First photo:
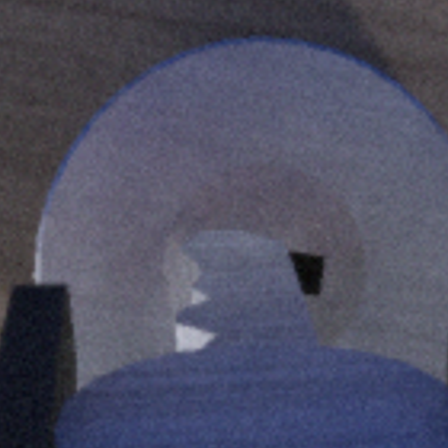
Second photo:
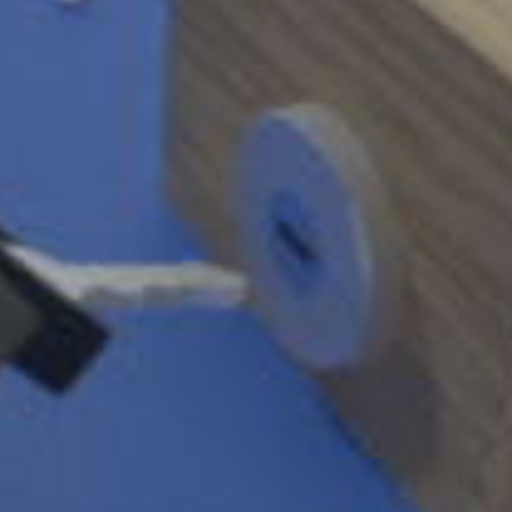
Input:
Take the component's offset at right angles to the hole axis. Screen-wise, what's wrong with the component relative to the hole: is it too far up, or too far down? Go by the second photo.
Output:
It's too far down on the screen.
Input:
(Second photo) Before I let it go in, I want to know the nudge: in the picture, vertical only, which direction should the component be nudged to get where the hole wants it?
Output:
Up
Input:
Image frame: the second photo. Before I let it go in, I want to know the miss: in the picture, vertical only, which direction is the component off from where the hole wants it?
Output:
Down
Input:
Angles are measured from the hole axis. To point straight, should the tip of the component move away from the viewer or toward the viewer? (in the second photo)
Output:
toward
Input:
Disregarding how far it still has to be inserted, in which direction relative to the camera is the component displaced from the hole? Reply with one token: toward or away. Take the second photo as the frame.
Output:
toward
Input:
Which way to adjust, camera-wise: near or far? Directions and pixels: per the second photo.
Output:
Far.
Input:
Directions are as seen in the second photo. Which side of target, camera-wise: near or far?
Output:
Near.
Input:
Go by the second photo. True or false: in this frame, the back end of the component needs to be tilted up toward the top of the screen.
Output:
False
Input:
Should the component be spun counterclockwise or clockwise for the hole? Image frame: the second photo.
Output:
Clockwise
